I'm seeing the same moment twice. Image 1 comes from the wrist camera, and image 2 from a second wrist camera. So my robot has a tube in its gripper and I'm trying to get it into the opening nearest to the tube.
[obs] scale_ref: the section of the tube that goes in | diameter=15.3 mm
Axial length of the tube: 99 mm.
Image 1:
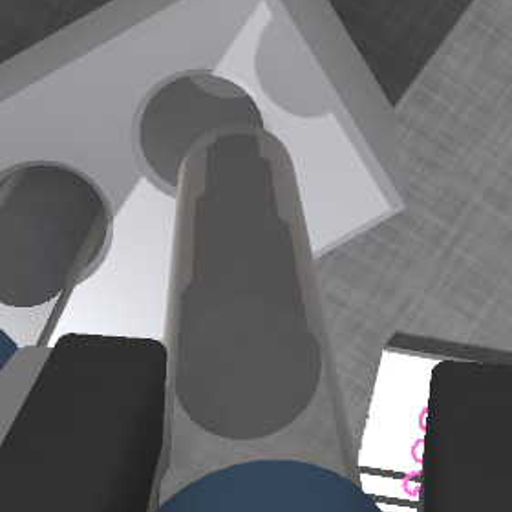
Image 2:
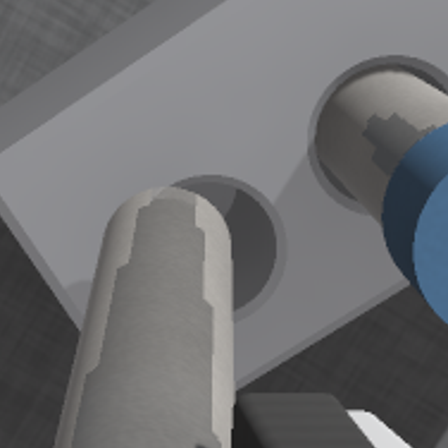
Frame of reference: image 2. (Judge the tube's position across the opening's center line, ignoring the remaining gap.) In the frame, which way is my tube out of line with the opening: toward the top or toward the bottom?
top
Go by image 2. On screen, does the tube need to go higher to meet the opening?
No
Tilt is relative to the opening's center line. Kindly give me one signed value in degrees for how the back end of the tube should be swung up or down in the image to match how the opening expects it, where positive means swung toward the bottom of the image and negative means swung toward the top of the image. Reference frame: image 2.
-4°
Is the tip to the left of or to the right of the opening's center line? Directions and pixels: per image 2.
Left
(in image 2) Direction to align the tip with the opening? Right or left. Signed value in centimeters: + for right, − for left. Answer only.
0.58
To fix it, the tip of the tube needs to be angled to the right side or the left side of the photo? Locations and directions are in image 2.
It needs to be angled to the left side.
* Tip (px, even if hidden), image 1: (236, 177)
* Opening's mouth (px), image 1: (201, 136)
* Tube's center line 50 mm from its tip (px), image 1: (246, 345)
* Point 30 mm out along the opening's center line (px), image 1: (170, 226)
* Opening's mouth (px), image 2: (207, 252)
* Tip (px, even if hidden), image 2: (166, 247)
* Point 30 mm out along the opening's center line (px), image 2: (235, 320)
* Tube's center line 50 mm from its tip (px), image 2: (148, 416)
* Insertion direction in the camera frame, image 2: [0.05, -0.30, 0.95]
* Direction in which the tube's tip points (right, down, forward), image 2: [0.15, -0.36, 0.92]
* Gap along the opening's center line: 0.77 cm
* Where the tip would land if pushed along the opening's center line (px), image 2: (162, 232)
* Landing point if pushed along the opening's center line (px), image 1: (241, 156)
